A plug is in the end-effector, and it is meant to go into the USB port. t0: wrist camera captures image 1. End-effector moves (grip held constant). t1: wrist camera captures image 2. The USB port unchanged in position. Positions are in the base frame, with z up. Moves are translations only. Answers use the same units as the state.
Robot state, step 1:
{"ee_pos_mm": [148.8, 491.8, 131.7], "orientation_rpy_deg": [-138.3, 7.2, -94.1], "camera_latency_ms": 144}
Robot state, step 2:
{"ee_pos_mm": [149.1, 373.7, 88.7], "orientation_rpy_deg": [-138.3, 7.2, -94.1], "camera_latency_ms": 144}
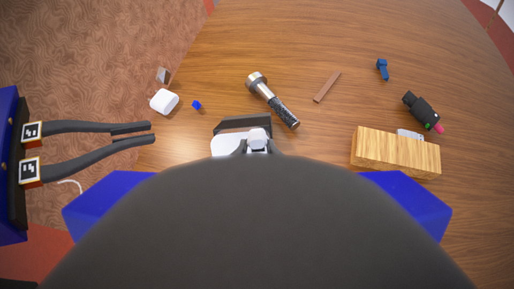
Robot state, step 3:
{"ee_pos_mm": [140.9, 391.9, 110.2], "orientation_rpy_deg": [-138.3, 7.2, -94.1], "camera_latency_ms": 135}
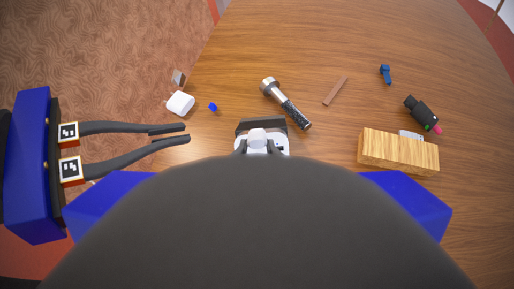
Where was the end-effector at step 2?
[149.1, 373.7, 88.7]
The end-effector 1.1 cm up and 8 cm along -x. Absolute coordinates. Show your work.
Now at [140.9, 391.9, 110.2]
Move by [-80.0, 0.0, 11.0]
x: 140.9 - 80.0 = 60.9
y: 391.9 + 0.0 = 391.9
z: 110.2 + 11.0 = 121.2
Final answer: [60.9, 391.9, 121.2]
